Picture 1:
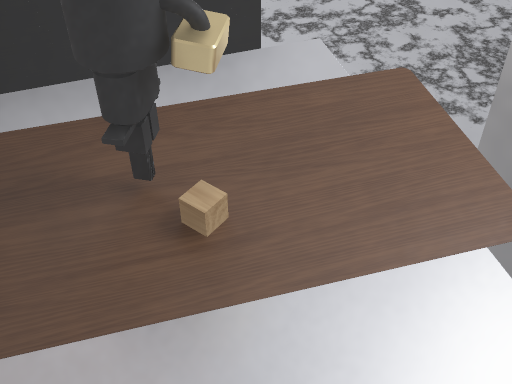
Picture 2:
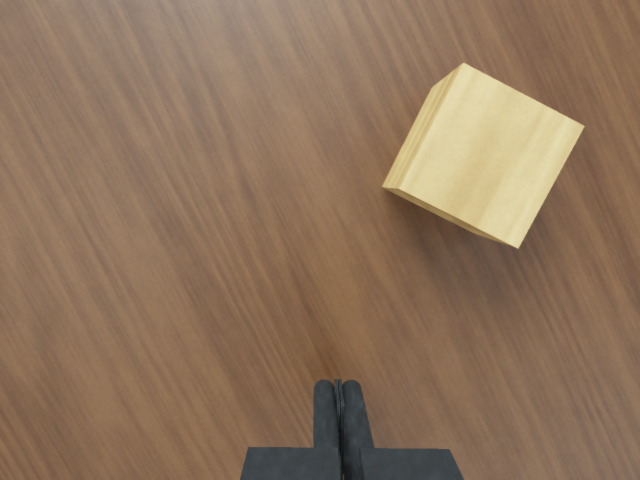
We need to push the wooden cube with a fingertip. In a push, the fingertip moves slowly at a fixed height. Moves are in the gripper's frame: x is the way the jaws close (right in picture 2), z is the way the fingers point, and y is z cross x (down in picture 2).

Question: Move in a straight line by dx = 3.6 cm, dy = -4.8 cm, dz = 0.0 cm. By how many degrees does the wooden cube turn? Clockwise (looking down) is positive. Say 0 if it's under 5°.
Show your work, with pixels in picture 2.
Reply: The push goes from (337, 413) to (490, 223).
In picture 2, it goes mostly up.
The center of mass is at (470, 160).
The push's line passes right of the center of mass.
Pushing up, right of the center of mass, turns it counterclockwise.
Answer: -29

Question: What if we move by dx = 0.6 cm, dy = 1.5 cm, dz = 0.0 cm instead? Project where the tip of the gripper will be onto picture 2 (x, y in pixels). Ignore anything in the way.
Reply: (358, 470)
